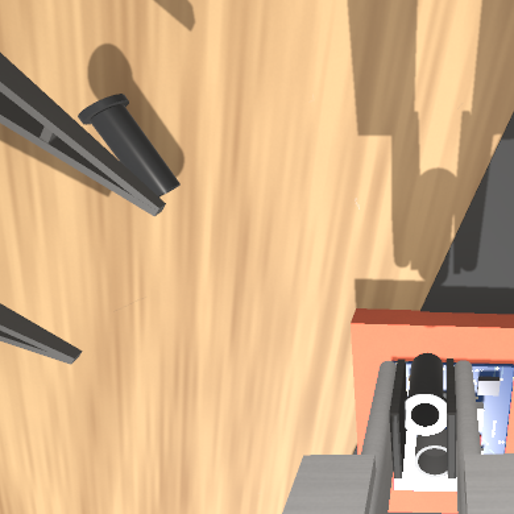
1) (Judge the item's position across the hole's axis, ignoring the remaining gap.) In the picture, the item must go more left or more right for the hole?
More right
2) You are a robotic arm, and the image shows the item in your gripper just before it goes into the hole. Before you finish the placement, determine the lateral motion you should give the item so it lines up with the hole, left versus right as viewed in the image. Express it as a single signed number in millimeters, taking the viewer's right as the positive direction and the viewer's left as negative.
+3.7 mm
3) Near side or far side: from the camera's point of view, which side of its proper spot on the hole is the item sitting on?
Near side
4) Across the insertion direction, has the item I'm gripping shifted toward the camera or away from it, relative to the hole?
It has shifted toward the camera.
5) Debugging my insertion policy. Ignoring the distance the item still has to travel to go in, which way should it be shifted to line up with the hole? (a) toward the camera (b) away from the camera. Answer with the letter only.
b
